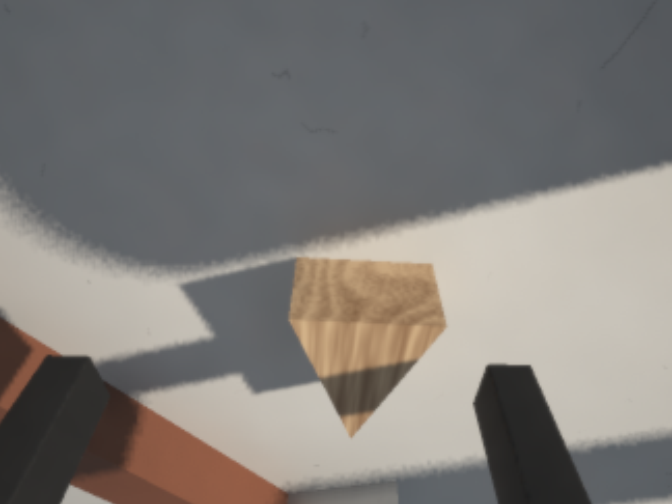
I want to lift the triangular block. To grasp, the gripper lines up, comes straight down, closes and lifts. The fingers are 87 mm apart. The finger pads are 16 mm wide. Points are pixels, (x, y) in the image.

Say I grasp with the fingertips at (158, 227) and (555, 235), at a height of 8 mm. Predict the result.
The fingers miss it, and close on air.
